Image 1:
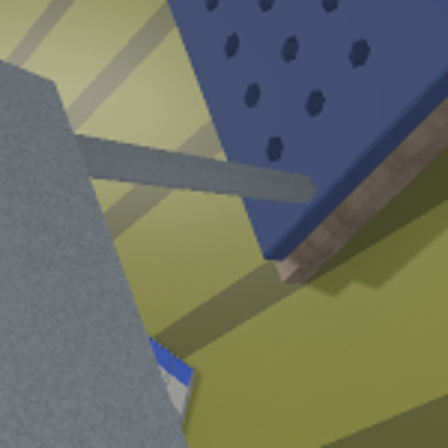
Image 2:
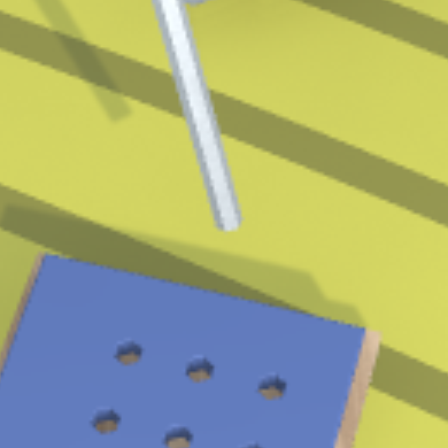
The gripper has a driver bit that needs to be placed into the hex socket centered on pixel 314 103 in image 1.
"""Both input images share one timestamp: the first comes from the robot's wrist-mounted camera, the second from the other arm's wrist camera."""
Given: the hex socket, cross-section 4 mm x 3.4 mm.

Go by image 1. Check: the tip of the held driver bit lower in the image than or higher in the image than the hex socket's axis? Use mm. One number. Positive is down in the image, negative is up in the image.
11.4
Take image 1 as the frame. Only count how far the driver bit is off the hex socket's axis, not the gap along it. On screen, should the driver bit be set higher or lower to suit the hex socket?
higher
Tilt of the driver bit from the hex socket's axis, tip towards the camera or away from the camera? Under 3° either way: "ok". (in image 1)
away
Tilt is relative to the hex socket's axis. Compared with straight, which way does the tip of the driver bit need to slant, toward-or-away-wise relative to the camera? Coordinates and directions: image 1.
Toward the camera
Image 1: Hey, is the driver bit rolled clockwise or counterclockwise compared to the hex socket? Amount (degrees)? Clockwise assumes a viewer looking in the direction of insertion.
Unclear from this view: somewhere between 23° clockwise and 9° counterclockwise. A closer look or another angle would help.
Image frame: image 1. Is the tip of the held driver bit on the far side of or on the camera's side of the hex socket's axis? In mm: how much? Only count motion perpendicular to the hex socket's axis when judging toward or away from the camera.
camera's side, 12.9 mm
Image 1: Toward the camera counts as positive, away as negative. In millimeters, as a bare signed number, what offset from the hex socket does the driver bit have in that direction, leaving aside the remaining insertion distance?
12.9
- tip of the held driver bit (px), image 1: (302, 189)
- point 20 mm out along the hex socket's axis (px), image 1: (196, 77)
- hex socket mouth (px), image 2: (199, 368)
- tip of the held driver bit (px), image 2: (230, 224)
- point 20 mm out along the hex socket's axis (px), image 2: (197, 295)
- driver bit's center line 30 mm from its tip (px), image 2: (177, 34)
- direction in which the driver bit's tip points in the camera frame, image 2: [0.21, 0.63, 0.74]
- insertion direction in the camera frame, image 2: [-0.01, 0.31, 0.95]
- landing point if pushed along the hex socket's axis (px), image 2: (229, 262)
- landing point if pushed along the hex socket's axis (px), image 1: (362, 199)
